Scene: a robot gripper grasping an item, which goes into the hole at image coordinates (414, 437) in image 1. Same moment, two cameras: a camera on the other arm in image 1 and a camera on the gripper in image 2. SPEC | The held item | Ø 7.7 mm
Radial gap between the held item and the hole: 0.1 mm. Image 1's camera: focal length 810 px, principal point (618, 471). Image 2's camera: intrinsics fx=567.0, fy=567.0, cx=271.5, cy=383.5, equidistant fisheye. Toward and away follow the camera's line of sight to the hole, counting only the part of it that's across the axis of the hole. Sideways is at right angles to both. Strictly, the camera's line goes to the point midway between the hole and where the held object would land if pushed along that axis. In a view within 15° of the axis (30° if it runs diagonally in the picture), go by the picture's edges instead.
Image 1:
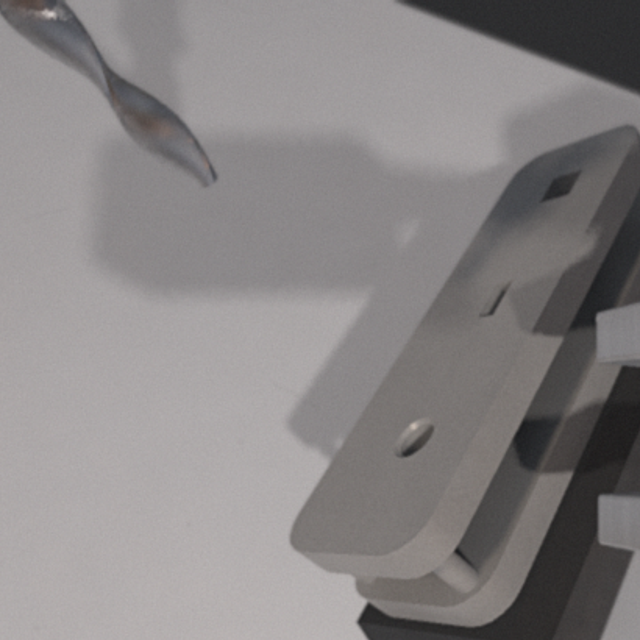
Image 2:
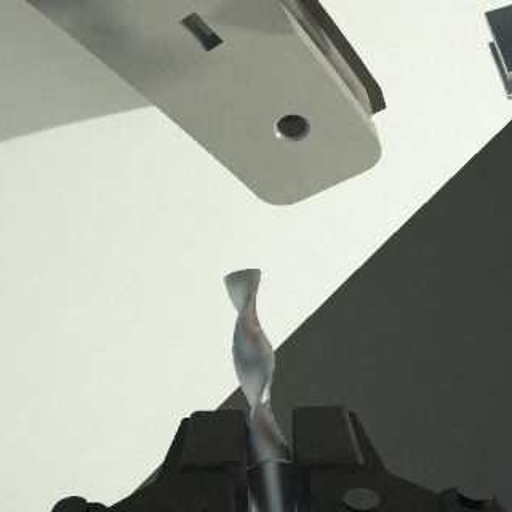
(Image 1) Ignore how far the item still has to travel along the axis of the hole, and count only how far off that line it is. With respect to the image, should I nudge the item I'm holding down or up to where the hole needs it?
down
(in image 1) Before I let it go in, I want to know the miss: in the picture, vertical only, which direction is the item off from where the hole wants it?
Up
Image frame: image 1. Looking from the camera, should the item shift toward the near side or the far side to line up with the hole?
Near side
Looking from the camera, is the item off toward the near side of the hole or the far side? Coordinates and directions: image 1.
Far side
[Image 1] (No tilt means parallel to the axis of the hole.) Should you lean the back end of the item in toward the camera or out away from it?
away
